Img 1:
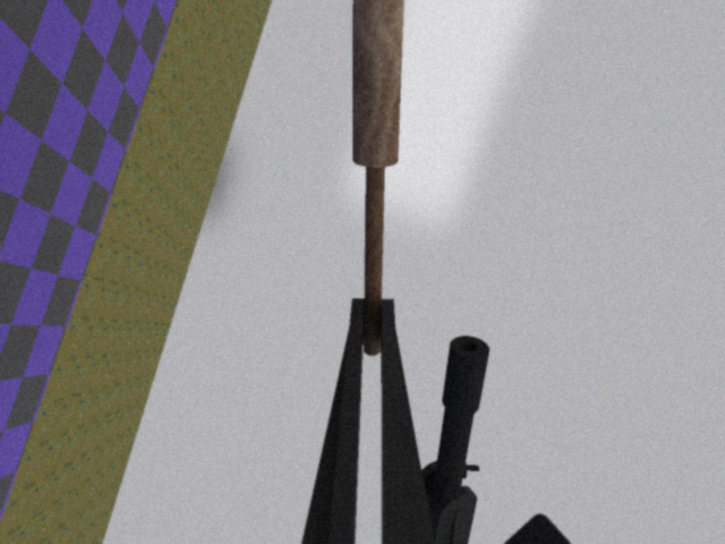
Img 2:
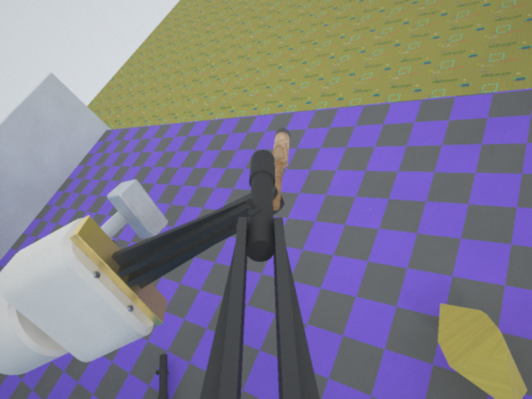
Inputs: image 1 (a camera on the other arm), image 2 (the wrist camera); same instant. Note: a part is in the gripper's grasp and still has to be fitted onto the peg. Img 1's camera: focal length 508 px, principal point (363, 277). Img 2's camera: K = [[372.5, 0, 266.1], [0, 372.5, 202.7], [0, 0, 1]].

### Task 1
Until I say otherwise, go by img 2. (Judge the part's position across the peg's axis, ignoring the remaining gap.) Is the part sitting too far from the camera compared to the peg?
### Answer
No
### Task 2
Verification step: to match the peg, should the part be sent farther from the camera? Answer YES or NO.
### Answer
YES
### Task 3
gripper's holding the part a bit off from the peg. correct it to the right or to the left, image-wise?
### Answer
to the right
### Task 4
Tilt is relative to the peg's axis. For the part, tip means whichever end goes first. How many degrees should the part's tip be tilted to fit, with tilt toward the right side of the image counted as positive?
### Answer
4°
